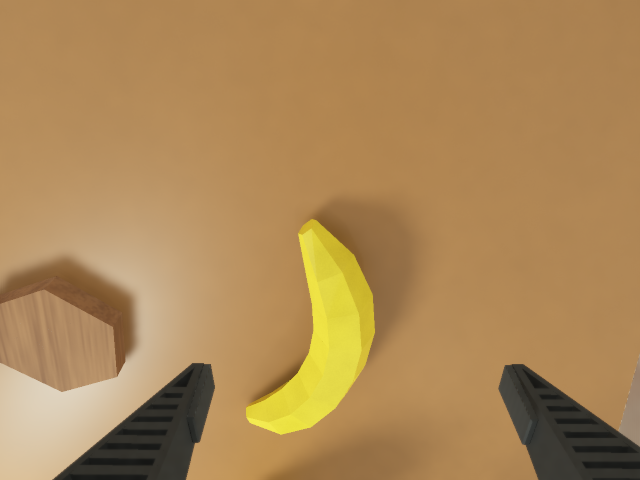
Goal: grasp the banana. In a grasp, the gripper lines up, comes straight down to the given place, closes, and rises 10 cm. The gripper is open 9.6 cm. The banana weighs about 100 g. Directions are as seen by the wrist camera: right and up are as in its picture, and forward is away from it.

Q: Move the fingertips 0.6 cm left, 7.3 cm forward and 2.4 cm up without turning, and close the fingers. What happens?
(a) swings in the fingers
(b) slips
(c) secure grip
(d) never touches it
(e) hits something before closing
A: d

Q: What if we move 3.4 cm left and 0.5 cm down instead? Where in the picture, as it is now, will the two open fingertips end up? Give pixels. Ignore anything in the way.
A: [111, 390] and [398, 392]
